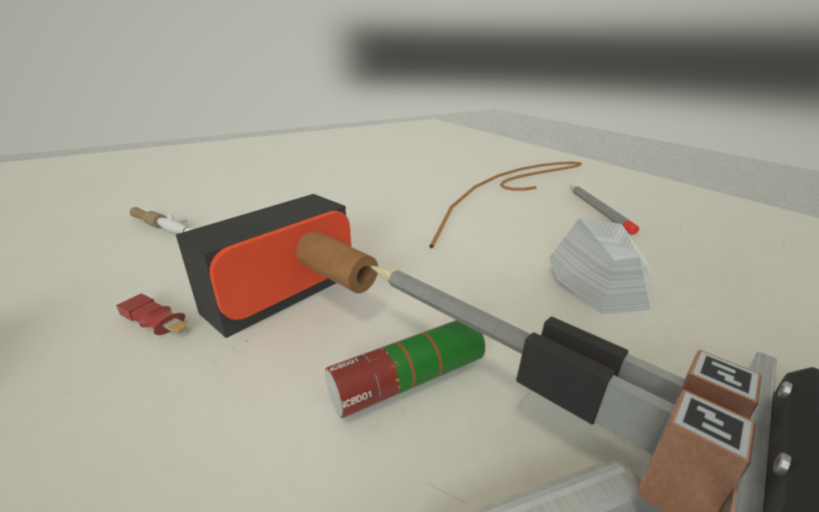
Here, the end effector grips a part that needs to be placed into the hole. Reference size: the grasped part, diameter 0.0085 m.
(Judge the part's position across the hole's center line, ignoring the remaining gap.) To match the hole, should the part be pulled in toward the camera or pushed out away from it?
Pulled in

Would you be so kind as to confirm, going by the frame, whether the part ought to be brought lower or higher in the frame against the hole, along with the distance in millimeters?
Lower, 5.4 mm
